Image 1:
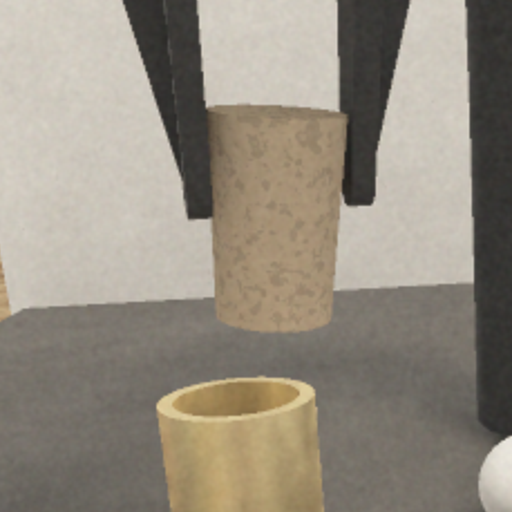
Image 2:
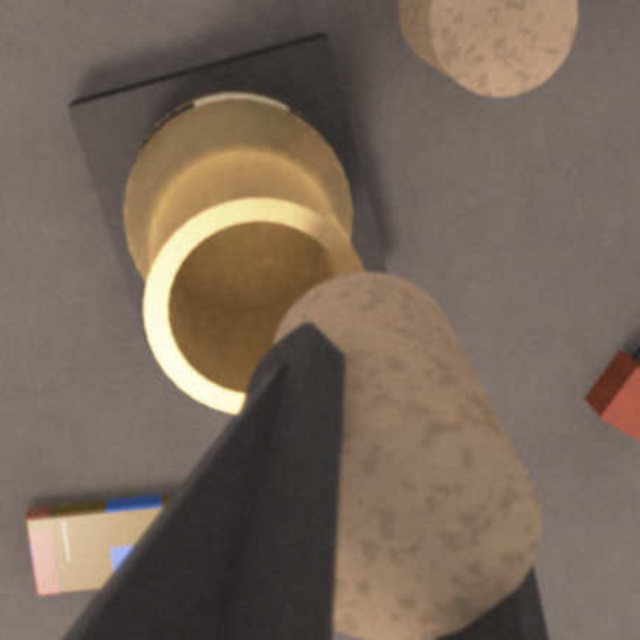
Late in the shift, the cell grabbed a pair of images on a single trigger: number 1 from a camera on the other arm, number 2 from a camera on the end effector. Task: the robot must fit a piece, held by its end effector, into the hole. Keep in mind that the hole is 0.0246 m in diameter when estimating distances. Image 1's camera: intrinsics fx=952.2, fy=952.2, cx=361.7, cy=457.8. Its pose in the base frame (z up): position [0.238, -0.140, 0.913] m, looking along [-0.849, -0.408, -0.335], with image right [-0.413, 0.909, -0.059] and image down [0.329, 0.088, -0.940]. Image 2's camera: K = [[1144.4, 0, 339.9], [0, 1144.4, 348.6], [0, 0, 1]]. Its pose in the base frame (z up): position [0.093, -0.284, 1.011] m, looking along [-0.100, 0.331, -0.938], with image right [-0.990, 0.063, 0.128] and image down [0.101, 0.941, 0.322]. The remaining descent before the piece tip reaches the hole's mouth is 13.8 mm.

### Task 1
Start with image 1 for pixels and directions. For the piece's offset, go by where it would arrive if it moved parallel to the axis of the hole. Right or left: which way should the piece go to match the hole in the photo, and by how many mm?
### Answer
Left, 9 mm

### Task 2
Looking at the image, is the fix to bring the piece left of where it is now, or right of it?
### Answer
The fix is to bring it left.

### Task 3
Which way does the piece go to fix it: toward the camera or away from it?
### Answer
Toward the camera, 9 mm.

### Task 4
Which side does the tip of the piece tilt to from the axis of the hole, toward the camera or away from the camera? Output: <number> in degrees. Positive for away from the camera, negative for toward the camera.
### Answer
6

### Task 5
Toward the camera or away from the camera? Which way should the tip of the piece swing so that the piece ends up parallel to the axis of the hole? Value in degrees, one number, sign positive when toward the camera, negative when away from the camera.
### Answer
6

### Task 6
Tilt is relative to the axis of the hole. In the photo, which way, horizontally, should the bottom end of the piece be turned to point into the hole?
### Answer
Right

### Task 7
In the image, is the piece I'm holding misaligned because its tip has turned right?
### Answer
No
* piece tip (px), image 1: [274, 315]
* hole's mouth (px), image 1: [236, 397]
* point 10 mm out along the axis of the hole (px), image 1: [230, 347]
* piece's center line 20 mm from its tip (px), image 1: [275, 212]
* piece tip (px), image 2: [363, 355]
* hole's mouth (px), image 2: [258, 310]
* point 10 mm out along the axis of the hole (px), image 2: [263, 333]
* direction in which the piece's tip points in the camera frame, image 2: [-0.10, -0.45, 0.89]
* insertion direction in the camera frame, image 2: [-0.13, -0.32, 0.94]
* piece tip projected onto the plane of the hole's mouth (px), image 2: [348, 322]
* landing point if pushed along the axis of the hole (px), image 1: [280, 382]

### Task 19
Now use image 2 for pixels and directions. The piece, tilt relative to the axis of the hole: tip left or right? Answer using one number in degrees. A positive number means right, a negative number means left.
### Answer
4
